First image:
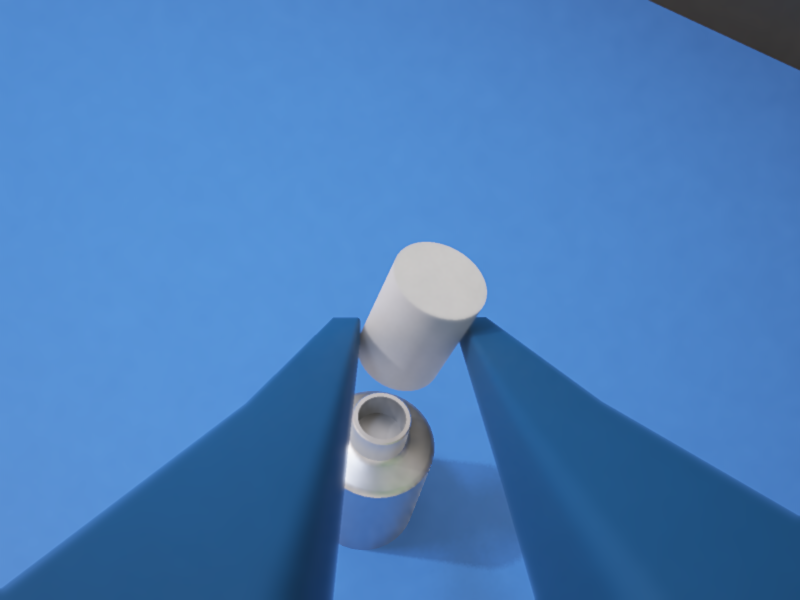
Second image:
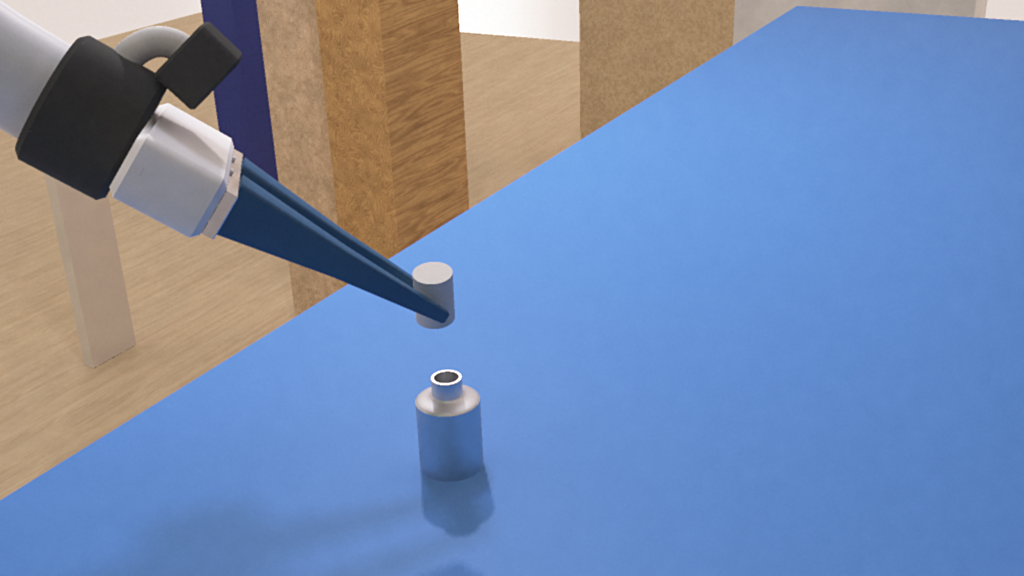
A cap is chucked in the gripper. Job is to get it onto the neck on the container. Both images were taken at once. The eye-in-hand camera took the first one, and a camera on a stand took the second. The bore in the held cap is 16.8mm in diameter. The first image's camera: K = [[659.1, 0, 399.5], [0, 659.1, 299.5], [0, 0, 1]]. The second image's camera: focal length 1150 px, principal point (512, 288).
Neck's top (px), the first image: (382, 417)
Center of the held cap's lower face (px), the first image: (398, 353)
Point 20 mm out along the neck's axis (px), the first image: (391, 376)
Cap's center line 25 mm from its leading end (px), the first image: (436, 287)
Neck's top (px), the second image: (446, 377)
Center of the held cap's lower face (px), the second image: (435, 317)
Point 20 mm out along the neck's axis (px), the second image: (444, 343)
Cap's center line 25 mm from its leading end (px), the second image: (432, 277)
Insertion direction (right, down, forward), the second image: [0.03, 0.91, 0.41]
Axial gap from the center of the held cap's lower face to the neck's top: 34.6 mm
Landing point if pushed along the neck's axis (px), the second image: (439, 377)
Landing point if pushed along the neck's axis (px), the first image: (380, 428)
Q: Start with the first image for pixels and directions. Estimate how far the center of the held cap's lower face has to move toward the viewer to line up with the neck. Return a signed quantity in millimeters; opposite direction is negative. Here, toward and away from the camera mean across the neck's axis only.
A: -3.5
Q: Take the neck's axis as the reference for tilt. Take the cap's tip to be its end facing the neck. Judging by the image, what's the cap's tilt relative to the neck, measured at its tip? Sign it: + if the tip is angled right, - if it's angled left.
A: -10°
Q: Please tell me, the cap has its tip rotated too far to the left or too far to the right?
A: Too far to the left.
